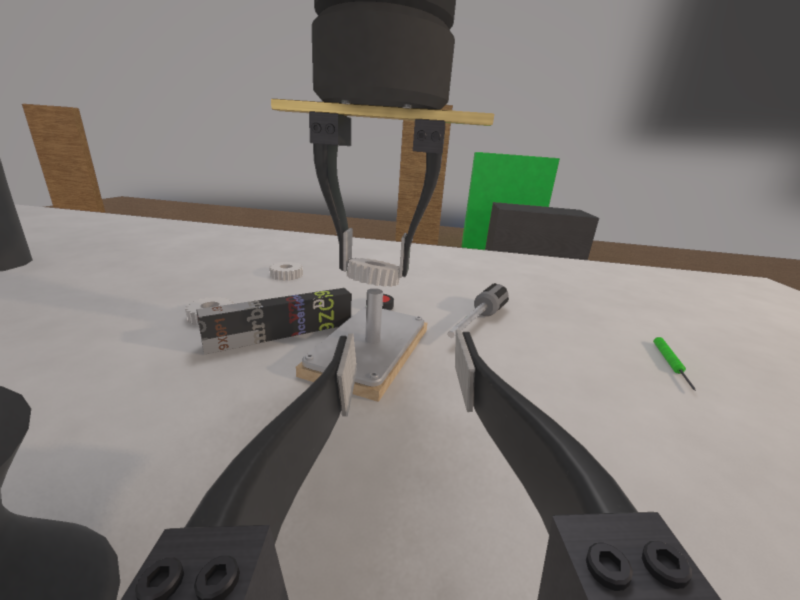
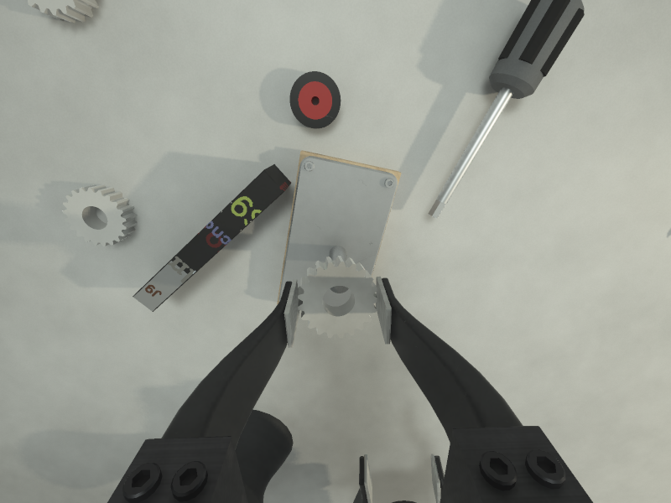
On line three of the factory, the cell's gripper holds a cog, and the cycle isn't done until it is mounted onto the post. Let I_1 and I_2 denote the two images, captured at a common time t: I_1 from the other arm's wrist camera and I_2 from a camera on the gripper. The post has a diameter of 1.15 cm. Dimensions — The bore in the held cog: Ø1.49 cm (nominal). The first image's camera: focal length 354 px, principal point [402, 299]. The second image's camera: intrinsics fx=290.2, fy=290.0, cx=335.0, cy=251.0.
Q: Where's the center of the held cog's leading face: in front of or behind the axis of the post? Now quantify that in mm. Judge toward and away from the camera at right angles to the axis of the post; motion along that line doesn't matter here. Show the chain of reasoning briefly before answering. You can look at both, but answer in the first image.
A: The first image: leading end at [372, 279], post at [374, 291]
The second image: leading end at [336, 292], post at [339, 283]
Let g be the gap along the axis, d the offset away from the first image's camera, and s the offset to the right in the first image
s ≈ -1.9 mm
In the first image it looks 8.3 mm out along the axis: 0.93 g + 0.37 d = 8.3
In the second image it looks 4.1 mm out along the axis: 0.48 g - 0.87 d - 0.14 s = 4.1
Solving: g = 8.8 mm, d = 0.4 mm
Final answer: 0.4 mm behind
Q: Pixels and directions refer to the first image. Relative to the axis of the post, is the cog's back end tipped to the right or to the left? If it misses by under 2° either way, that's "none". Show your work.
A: Leading end at [372, 279]
10 mm back along its center line: [375, 265]
If it were straight, that would be at [373, 265]
The difference has a component of 1.8 px to the right
At about 1.45 px/mm, that's 1.8 / 1.45 = 1.2 mm
Its back end leans asin(1.2 / 10) = 7° that way, so its leading end points to the left
Final answer: right
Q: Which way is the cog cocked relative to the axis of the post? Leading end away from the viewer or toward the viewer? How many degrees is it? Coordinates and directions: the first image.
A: 8° toward
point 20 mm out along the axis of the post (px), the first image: [376, 264]
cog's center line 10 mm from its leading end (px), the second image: [338, 300]
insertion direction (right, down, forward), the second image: [-0.01, -0.38, 0.93]
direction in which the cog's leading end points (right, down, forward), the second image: [-0.11, -0.22, 0.97]
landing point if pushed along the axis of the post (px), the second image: [335, 283]
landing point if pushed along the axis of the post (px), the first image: [372, 290]
